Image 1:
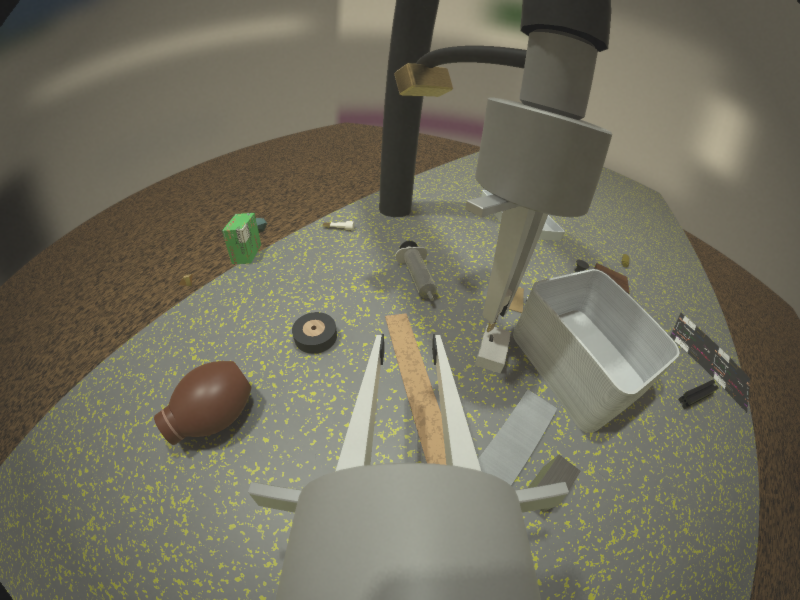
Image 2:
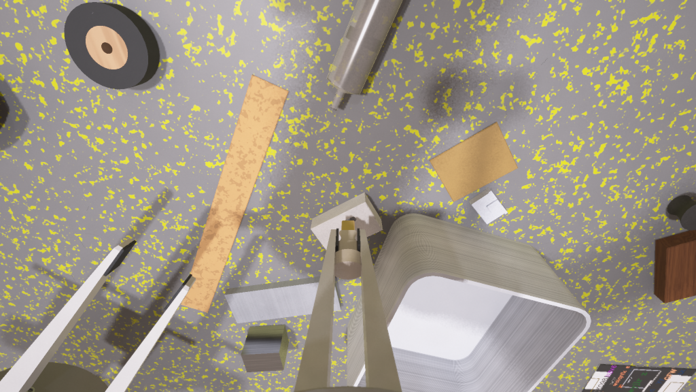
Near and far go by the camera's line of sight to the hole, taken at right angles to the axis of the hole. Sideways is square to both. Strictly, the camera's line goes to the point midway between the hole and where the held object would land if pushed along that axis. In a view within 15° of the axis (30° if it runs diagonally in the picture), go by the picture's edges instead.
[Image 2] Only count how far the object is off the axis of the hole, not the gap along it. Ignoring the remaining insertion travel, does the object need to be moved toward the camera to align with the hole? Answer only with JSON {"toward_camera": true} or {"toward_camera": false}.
{"toward_camera": false}
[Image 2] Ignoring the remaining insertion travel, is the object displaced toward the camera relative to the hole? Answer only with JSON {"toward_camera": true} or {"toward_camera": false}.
{"toward_camera": true}
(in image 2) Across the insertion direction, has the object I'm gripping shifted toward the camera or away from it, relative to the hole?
It has shifted toward the camera.
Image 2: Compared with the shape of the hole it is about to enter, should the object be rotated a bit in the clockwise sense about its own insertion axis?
No
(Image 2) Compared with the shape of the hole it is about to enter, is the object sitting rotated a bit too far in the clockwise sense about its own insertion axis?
Yes
